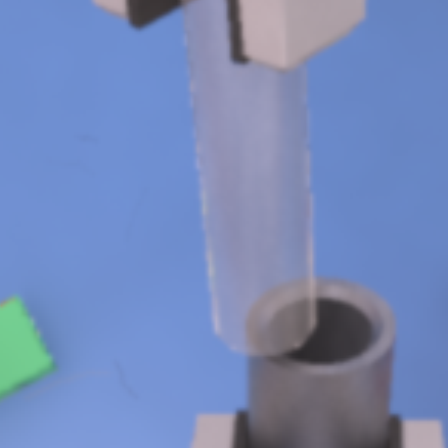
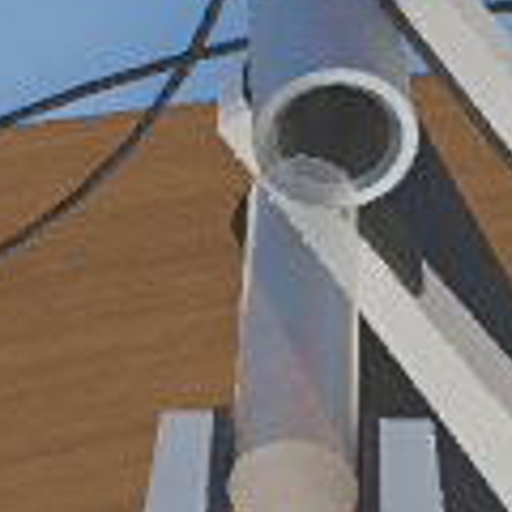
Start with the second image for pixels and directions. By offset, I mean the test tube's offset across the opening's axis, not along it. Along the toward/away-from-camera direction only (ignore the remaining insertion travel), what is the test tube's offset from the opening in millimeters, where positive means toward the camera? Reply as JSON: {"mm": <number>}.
{"mm": -5.7}
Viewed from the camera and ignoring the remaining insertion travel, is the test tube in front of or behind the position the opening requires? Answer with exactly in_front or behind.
behind
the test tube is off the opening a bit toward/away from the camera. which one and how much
away, 5.7 mm
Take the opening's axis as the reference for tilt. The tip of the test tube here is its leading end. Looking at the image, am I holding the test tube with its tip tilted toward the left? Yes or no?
No
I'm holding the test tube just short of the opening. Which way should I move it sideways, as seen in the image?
Right.
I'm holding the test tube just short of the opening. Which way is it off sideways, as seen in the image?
Left.
